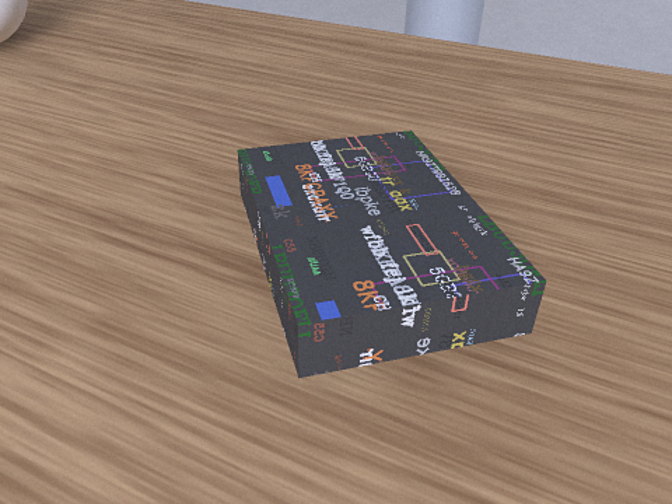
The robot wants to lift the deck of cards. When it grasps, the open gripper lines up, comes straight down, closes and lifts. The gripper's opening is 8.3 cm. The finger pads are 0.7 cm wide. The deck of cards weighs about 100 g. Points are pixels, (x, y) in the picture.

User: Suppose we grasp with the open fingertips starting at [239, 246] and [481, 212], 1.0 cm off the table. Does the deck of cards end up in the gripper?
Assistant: Yes.
